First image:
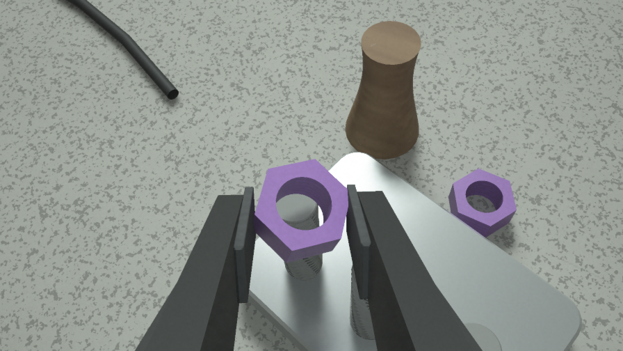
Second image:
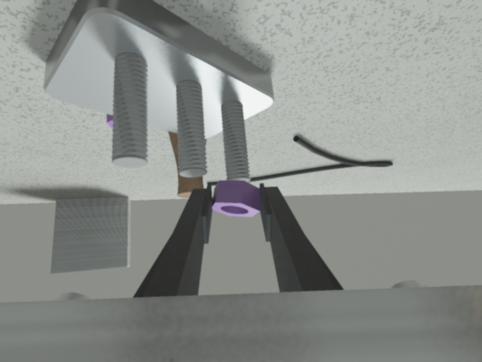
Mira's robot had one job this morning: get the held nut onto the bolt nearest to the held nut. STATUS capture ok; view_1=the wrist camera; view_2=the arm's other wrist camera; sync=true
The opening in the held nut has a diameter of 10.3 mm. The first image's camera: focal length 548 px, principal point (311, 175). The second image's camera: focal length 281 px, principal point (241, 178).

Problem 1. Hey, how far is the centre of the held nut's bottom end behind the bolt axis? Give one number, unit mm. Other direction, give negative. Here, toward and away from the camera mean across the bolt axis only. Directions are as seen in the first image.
-6.0
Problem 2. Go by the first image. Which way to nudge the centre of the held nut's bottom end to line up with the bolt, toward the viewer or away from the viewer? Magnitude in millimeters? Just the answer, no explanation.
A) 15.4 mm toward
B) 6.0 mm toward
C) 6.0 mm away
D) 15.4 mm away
C
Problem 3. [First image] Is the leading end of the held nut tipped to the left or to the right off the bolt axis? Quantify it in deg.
11 degrees left
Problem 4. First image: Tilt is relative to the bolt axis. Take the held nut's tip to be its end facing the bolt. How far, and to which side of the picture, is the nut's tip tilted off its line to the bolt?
11° to the left
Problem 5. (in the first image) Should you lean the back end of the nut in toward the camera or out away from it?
away
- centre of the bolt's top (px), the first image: (294, 201)
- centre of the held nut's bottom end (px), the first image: (297, 218)
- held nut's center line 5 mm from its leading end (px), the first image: (301, 209)
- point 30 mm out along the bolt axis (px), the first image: (279, 112)
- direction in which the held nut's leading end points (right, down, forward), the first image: [-0.17, 0.40, 0.90]
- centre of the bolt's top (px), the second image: (238, 181)
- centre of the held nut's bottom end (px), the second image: (237, 188)
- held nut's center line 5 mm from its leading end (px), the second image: (235, 201)
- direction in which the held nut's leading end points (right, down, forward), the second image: [0.12, -0.92, 0.38]
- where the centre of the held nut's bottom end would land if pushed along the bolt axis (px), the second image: (236, 177)
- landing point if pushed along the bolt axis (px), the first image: (298, 227)
